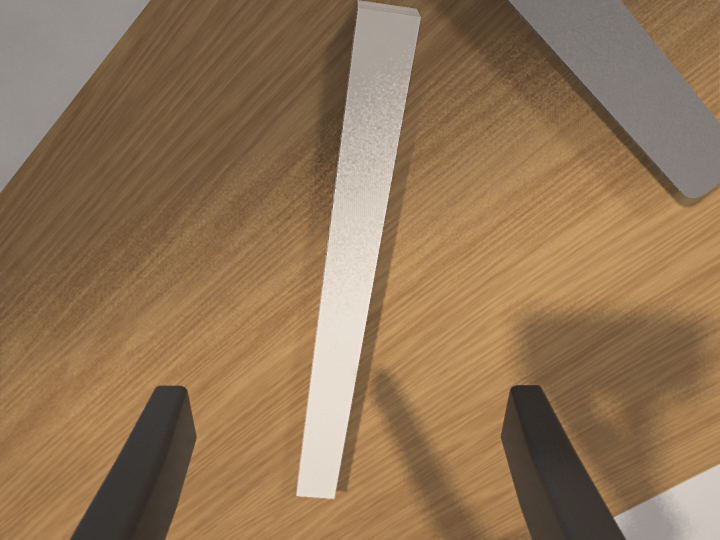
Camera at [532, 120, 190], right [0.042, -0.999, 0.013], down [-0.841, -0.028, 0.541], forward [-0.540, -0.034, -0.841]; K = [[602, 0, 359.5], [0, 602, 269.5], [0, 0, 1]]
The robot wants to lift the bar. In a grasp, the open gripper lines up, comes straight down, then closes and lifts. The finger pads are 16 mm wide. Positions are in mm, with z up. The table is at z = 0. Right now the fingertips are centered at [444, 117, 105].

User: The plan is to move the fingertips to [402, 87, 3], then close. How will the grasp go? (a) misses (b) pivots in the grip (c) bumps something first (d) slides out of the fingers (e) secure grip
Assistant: c

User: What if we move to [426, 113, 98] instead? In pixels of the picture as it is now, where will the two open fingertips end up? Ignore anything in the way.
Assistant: [224, 450] and [501, 449]

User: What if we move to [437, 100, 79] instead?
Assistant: [290, 355] and [546, 355]

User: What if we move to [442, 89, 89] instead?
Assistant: [333, 367] and [609, 367]

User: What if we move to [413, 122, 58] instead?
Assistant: [220, 368] and [433, 368]

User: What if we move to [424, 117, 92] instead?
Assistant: [213, 435] and [478, 434]

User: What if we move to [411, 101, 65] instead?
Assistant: [292, 392] and [509, 391]

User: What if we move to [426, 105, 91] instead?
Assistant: [267, 424] and [531, 423]

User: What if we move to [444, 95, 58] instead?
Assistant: [316, 284] and [550, 284]
